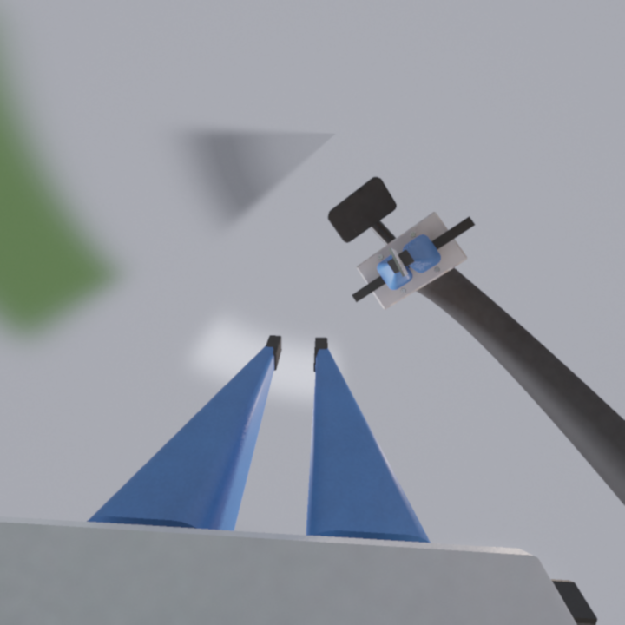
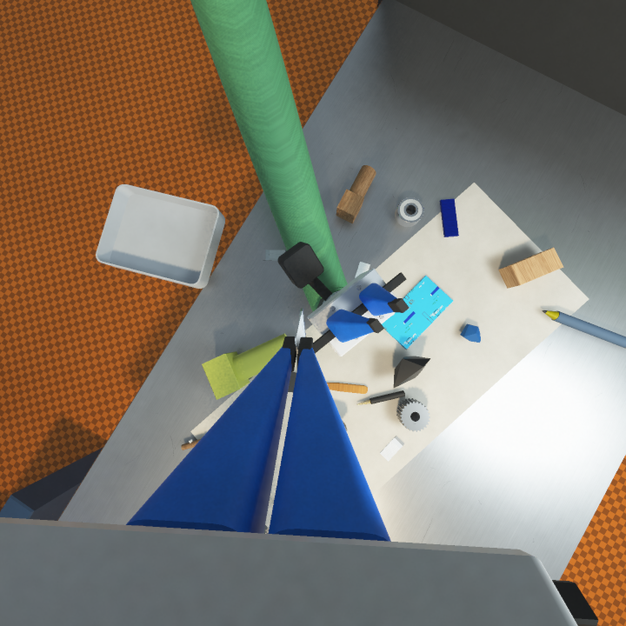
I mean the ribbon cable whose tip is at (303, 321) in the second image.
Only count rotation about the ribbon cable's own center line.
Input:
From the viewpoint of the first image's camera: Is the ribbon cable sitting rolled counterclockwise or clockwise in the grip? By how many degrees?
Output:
7 deg clockwise
